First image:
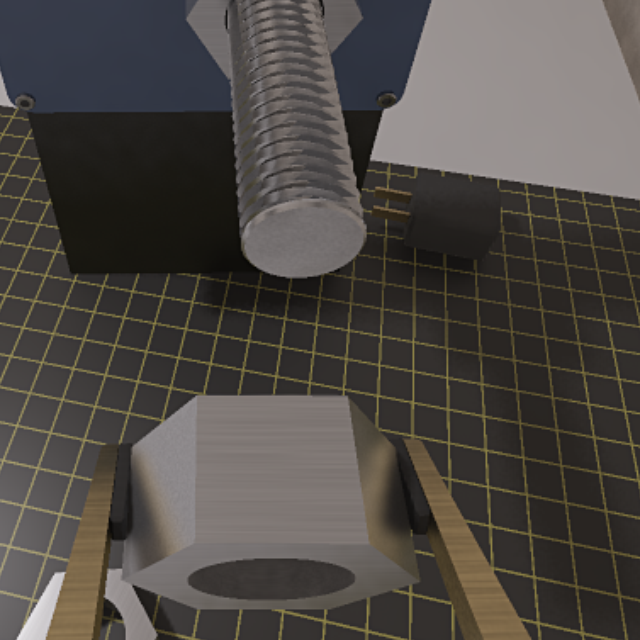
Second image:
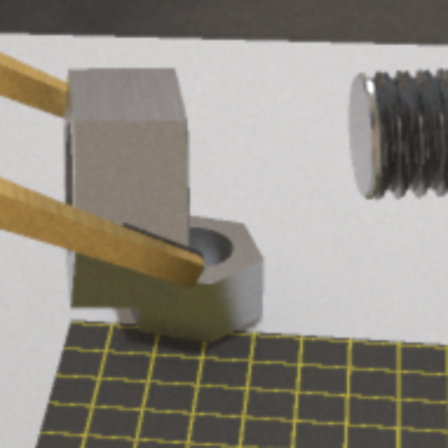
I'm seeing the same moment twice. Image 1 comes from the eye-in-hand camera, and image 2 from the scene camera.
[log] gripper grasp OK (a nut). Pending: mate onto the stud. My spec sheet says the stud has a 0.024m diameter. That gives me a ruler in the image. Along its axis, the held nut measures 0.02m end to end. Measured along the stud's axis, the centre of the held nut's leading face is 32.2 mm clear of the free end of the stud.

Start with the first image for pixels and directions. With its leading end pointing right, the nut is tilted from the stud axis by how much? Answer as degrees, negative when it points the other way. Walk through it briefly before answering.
Leading end at (263, 445)
20 mm back along its center line: (270, 578)
If it were straight, that would be at (272, 579)
The difference has a component of 1.4 px left
At about 6.71 px/mm, that's 1.4 / 6.71 = 0.2 mm
Its back end leans asin(0.2 / 20) = 1° that way, so its leading end points right
Answer: 1
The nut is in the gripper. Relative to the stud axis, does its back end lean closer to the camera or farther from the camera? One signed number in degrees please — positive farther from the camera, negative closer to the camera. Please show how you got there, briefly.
If it were straight, the nut would be seen about 70° from end-on
It's seen about 68° from end-on
Its back end leans 70 - 68 = 2° closer to the camera, so its leading end points farther from the camera
Answer: -2
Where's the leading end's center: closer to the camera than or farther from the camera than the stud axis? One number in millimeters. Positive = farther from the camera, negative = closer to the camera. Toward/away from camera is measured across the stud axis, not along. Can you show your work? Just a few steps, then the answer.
The first image: leading end at (263, 445), stud at (303, 244)
The second image: leading end at (178, 186), stud at (360, 136)
Let g be the gap along the axis, d the offset away from the first image's camera, and s the offset to the right in the first image
s ≈ -10.3 mm
In the first image it looks 32.8 mm out along the axis: 0.81 g + 0.58 d + 0.03 s = 32.8
In the second image it looks 7.8 mm across the axis (down is positive): 0.94 d + 0.33 s = 7.8
Solving: g = 32.3 mm, d = 11.9 mm
Answer: 11.9
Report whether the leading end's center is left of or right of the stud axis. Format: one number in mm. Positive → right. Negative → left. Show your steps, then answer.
Leading end at (263, 445), stud at (303, 244)
Gap along the axis ≈ 32.2 mm
Pushed straight on, it lands at (252, 284)
Its miss has a component of 54.2 px left
Scale that way ≈ 5.25 px/mm
Offset = 54.2 / 5.25 = 10.3 mm
Answer: -10.3
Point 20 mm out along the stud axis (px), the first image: (316, 342)
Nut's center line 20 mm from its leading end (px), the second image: (71, 187)
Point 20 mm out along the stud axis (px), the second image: (250, 141)
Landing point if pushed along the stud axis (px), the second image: (348, 178)
